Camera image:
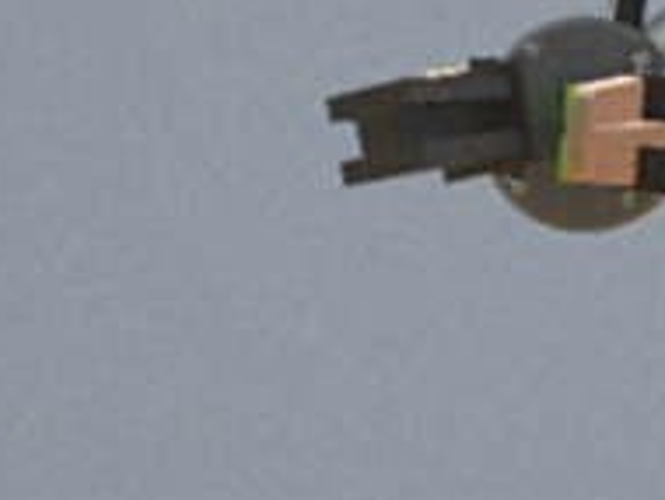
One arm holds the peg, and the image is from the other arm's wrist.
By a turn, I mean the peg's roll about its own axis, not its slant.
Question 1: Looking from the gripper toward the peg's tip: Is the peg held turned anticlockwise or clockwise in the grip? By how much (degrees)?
19° clockwise
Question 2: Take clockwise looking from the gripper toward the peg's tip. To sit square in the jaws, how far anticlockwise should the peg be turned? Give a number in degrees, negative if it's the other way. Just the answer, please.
19
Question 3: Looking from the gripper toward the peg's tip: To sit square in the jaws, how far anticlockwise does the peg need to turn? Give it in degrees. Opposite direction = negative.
19
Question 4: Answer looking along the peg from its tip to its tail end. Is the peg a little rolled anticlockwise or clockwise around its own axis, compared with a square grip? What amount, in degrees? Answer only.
19° anticlockwise
